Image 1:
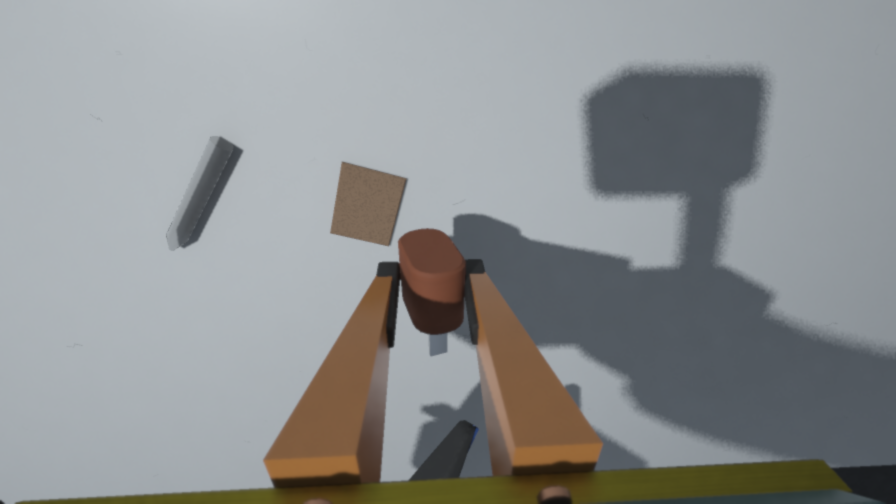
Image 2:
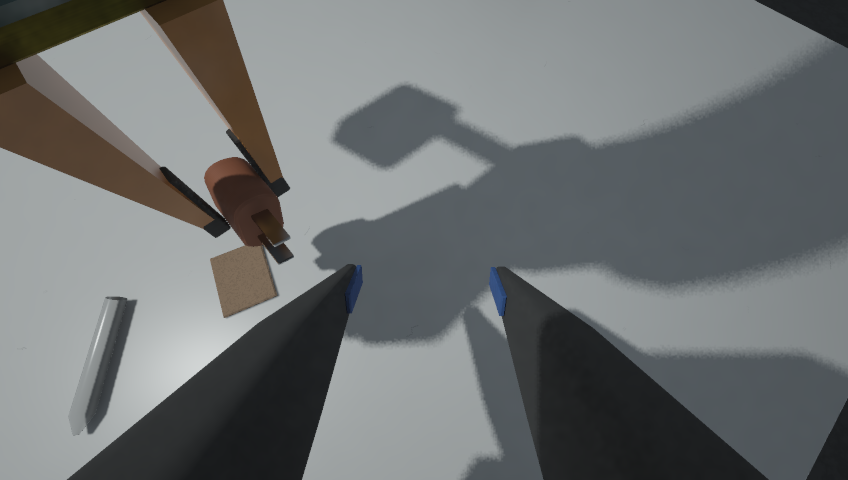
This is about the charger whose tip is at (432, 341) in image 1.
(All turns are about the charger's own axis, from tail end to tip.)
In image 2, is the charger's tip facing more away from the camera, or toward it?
Toward

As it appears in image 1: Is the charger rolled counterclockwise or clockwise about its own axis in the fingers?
Counterclockwise

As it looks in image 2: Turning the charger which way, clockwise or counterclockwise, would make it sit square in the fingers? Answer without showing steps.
Counterclockwise
